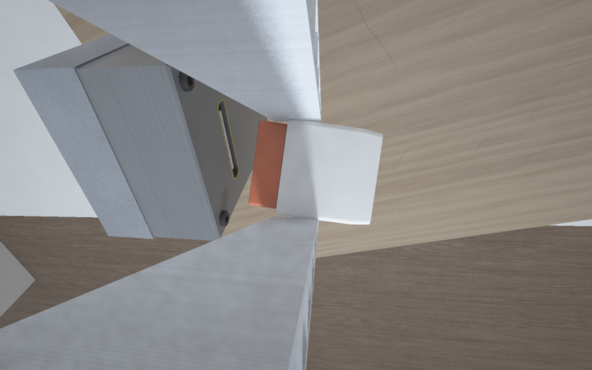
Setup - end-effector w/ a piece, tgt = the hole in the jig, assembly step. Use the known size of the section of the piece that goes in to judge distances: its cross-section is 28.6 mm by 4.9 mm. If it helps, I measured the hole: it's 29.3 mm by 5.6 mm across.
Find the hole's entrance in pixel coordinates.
(229, 141)
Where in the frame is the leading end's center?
(254, 162)
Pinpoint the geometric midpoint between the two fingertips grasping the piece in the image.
(296, 169)
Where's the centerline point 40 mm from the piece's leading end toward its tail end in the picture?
(370, 178)
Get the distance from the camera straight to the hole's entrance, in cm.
11.8 cm
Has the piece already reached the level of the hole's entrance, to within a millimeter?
no
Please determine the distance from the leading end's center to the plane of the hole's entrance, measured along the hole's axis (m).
0.011 m
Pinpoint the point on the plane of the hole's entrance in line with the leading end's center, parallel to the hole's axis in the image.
(224, 162)
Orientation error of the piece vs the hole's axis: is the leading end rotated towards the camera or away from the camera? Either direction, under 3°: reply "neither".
towards
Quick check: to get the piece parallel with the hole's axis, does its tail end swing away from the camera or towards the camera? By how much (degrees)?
towards, 12°
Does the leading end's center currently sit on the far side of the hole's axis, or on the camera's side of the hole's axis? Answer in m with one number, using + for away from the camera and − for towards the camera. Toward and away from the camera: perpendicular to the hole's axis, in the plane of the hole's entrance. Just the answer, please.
-0.005
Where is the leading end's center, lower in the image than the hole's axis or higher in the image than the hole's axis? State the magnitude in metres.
lower, 0.007 m
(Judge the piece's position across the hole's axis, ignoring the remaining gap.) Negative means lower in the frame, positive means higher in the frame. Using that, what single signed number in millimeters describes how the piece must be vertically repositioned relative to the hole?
+7 mm
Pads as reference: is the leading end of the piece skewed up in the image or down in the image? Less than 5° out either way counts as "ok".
up
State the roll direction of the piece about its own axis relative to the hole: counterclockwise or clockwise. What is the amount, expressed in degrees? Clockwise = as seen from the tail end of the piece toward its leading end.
clockwise, 34°
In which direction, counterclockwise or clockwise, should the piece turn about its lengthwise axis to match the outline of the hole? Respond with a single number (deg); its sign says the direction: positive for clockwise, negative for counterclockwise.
-34
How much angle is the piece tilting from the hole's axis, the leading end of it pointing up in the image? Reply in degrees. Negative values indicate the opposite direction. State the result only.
7
